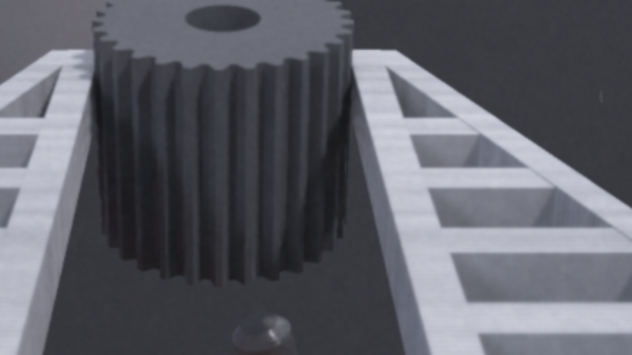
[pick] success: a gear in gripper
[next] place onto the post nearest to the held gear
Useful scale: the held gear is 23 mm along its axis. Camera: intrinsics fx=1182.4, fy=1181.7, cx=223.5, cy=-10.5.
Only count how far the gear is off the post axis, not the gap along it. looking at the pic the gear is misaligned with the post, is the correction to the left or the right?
to the right
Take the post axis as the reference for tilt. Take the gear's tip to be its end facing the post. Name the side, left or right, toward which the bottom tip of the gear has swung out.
left
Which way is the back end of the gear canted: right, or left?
It's canted right.
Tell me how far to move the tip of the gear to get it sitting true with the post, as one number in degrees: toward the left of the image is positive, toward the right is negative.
-13°
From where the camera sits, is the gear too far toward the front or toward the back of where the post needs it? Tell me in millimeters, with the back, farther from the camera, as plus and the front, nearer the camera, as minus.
+4.9 mm
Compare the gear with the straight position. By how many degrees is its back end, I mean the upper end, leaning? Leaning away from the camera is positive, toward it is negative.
-2°
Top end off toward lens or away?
toward
